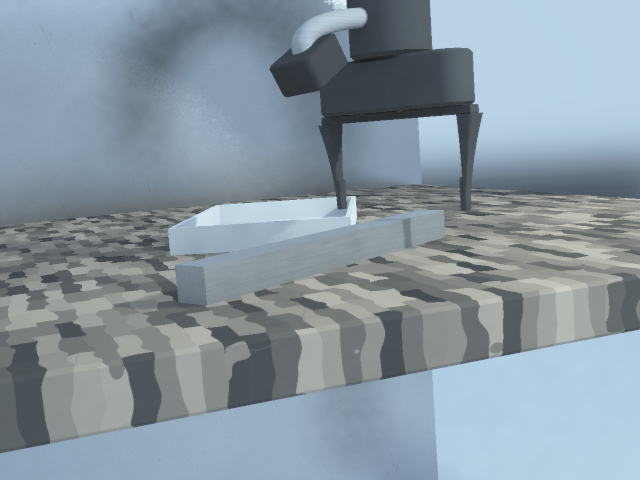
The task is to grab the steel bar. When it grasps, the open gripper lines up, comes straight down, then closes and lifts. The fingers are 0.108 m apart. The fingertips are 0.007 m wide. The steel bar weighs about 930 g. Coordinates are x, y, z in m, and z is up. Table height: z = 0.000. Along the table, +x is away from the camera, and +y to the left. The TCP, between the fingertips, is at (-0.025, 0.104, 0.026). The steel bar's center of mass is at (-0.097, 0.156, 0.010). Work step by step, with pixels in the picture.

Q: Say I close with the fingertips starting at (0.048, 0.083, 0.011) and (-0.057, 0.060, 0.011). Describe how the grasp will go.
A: Open fingertips: (417, 217) and (468, 230)
Their height above the table: 0.011 m
Way in: clear.
The fingers overlap it by 0.010 m from their tips.
They meet a corner or a slope.
That's too steep for friction to hold.
Answer: It slips out as the fingers close.
